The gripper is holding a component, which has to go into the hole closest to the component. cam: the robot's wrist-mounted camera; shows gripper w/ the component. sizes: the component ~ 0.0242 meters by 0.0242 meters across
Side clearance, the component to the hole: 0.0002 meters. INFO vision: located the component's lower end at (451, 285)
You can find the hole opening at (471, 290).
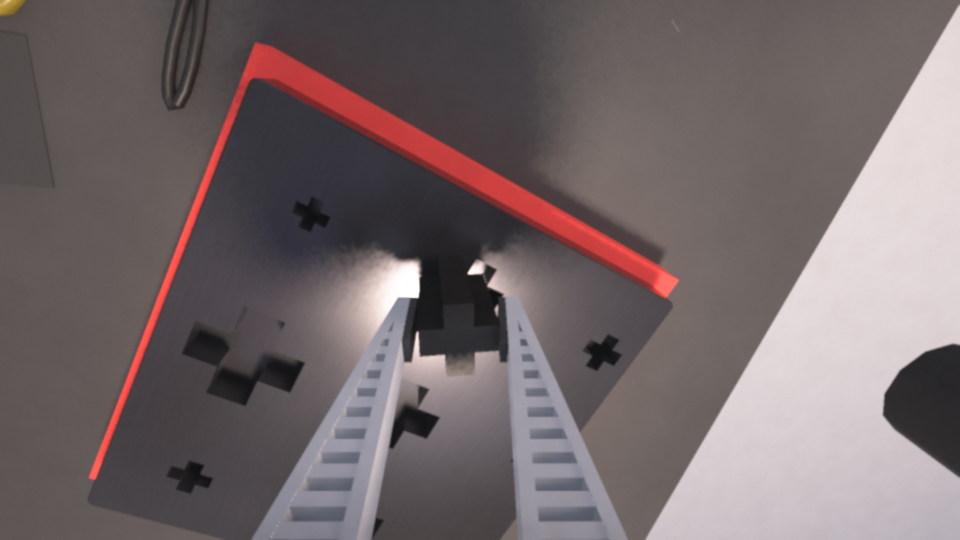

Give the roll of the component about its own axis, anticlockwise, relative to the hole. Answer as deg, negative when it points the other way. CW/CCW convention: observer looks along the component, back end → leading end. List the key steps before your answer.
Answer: Across its leading end, its midline runs from (419, 287) to (483, 283)
Matched to the hole, that would run from (422, 272) to (479, 298)
So it's rolled about 31° anticlockwise
Final answer: +31
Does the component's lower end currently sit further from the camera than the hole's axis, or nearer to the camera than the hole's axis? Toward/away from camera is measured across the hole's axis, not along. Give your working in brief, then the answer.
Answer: Leading end at (451, 285), hole at (471, 290)
Gap along the axis ≈ 1.6 mm
Pushed straight in, it lands at (451, 284)
Its miss has a component of 10.4 px nearer to the camera
Scale that way ≈ 2.38 px/mm
Offset = 10.4 / 2.38 = 4.4 mm
Final answer: nearer
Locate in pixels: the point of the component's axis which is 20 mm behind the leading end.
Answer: (454, 309)
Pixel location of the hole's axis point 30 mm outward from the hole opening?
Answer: (480, 328)
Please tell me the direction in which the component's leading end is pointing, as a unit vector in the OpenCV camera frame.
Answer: [-0.12, -0.37, 0.92]
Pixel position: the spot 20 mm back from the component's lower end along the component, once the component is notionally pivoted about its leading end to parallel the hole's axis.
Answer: (454, 309)
